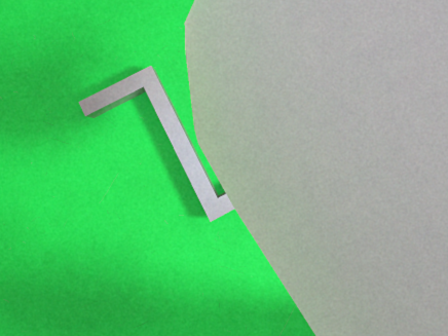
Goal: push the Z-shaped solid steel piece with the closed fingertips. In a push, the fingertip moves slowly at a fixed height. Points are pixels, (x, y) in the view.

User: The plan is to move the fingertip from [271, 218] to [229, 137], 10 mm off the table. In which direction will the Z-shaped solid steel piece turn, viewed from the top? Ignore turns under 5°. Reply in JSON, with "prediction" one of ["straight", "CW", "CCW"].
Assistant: {"prediction": "CCW"}
